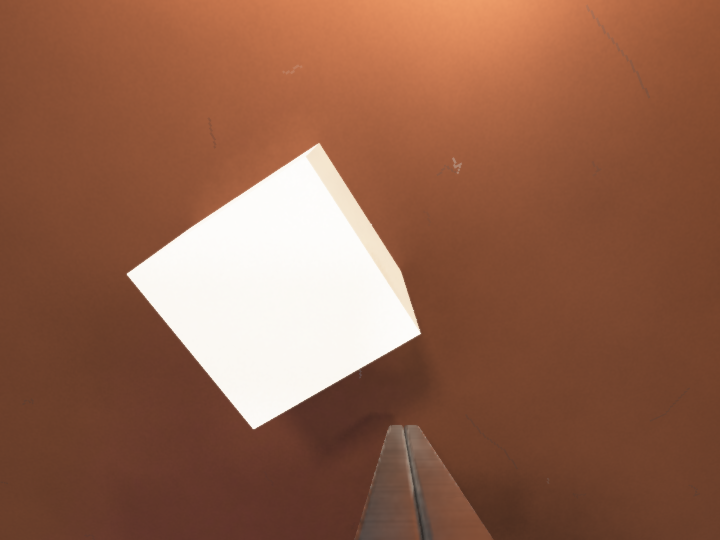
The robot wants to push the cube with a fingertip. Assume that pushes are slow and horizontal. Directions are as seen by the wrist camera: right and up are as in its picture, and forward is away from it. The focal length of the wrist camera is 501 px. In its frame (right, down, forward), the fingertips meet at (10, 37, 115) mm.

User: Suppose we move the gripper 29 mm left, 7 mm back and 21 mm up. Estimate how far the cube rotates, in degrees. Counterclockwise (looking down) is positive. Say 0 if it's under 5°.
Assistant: -23

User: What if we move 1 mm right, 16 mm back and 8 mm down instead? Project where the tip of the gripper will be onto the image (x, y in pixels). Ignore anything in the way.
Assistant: (416, 495)
